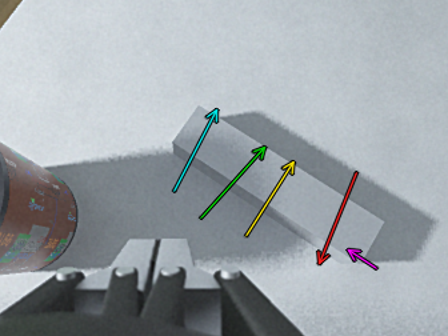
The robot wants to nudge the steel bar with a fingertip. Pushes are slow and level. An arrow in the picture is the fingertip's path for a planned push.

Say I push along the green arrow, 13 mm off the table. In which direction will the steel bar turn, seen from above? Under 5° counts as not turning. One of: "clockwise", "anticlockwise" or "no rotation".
clockwise
